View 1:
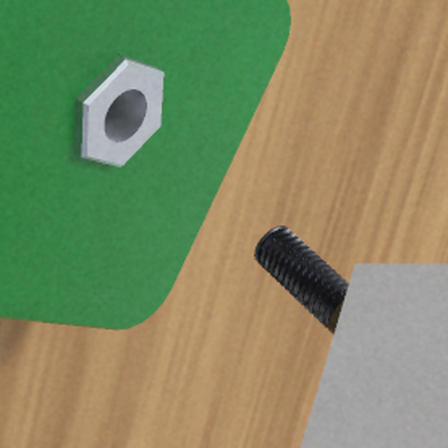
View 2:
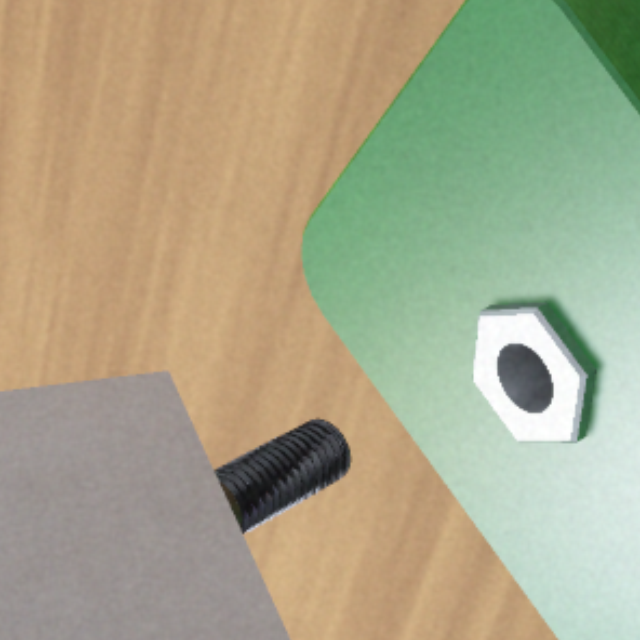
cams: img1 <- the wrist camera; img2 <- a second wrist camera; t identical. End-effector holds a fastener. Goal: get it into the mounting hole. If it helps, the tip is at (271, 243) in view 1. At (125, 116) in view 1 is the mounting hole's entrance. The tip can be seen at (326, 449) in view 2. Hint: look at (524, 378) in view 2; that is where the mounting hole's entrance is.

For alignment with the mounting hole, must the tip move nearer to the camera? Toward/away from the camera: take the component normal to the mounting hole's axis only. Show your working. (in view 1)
View 1: tip at (271, 243), mounting hole at (125, 116)
View 2: tip at (326, 449), mounting hole at (524, 378)
Let g be the gap along the axis, d the offset away from view 1's camera, and s the offset downward in view 1
s ≈ 3.3 mm
In view 1 it looks 19.3 mm out along the axis: 0.78 g + 0.62 d - 0.01 s = 19.3
In view 2 it looks -2.5 mm across the axis (down is positive): -1.0 d - 0.01 s = -2.5
Solving: g = 22.8 mm, d = 2.5 mm
Answer: Yes
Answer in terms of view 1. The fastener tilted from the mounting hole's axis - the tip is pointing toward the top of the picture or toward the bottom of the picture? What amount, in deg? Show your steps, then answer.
Tip at (271, 243)
10 mm back along its center line: (333, 301)
If it were straight, that would be at (342, 288)
The difference has a component of 15.9 px toward the bottom of the picture
At about 9.86 px/mm, that's 15.9 / 9.86 = 1.6 mm
Its rear end leans asin(1.6 / 10) = 9° that way, so its tip points toward the top of the picture
Answer: Up, 9°
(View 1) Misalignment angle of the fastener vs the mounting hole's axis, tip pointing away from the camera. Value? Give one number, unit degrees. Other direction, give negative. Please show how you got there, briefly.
If it were straight, the fastener would be seen about 58° from end-on
It's seen about 58° from end-on
Its rear end leans 58 - 58 = 0°
Answer: 0
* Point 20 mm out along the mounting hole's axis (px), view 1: (258, 197)
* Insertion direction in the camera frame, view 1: [-0.76, -0.49, 0.42]
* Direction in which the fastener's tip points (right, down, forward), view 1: [-0.66, -0.62, 0.42]
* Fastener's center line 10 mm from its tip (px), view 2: (235, 498)
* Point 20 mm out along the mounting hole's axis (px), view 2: (347, 476)
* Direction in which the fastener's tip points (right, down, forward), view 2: [0.55, -0.37, 0.75]
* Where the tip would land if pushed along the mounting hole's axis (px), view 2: (533, 338)
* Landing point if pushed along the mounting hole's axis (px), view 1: (121, 149)
